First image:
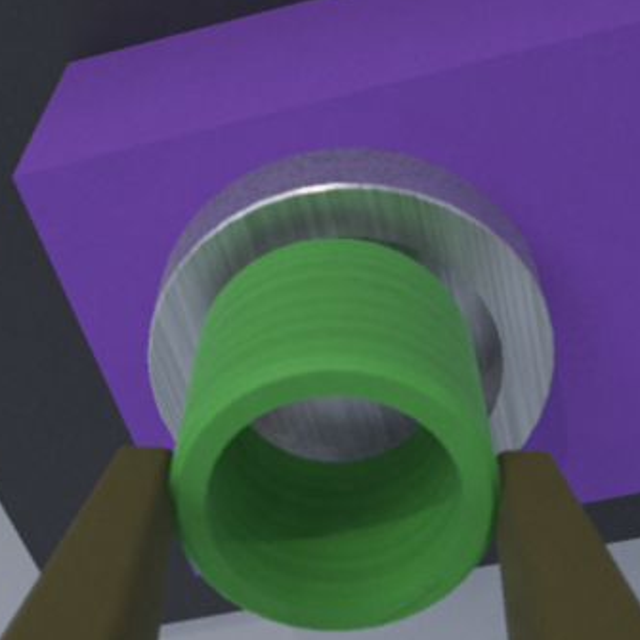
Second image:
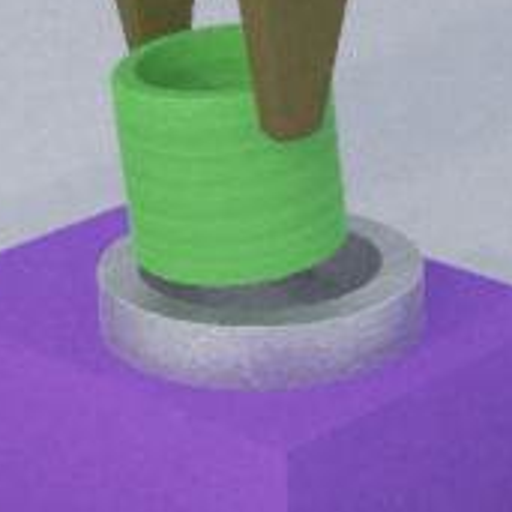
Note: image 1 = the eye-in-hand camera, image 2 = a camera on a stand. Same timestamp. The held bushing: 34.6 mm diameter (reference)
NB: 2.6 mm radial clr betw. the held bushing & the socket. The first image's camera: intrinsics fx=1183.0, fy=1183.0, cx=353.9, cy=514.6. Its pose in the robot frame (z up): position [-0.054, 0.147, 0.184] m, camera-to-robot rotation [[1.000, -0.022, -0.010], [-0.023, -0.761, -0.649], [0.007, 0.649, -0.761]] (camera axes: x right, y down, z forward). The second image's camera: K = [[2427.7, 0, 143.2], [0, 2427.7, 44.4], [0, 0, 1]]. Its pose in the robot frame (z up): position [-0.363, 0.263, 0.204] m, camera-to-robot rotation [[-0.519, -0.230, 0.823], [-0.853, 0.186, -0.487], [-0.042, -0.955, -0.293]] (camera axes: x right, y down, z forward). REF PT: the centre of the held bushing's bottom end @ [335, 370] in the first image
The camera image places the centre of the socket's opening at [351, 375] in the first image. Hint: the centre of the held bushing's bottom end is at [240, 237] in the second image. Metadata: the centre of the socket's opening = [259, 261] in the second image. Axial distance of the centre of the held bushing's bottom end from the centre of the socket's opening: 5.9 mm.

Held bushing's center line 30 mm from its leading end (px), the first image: [335, 506]
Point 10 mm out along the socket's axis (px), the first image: [351, 420]
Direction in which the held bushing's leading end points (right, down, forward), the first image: [-0.01, -0.57, 0.82]
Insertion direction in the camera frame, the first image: [-0.01, -0.65, 0.76]
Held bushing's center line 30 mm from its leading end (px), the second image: [218, 63]
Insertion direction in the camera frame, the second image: [0.04, 0.96, 0.29]
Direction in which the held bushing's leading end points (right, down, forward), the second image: [0.13, 0.93, 0.33]
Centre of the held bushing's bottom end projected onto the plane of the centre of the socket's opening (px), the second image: [242, 272]
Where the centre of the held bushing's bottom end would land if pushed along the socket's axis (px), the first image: [335, 344]
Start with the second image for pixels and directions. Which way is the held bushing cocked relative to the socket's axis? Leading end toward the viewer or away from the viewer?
Away
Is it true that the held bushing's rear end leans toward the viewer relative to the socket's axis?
Yes
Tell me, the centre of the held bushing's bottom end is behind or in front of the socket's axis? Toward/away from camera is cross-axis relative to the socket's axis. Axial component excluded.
In front
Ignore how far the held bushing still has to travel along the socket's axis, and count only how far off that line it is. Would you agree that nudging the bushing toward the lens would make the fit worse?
Yes
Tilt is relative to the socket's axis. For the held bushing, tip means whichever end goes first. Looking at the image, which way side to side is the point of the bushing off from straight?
Right
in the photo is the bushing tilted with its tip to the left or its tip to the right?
right
